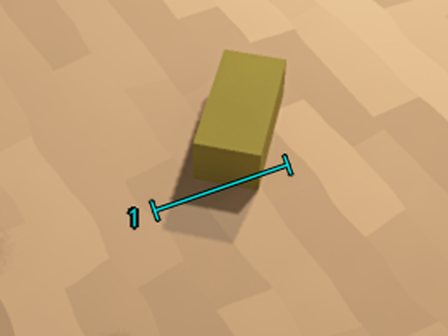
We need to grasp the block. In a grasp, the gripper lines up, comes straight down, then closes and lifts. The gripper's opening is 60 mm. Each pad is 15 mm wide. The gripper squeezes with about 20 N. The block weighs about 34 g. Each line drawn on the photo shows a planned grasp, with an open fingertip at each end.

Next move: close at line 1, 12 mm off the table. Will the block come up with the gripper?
No.
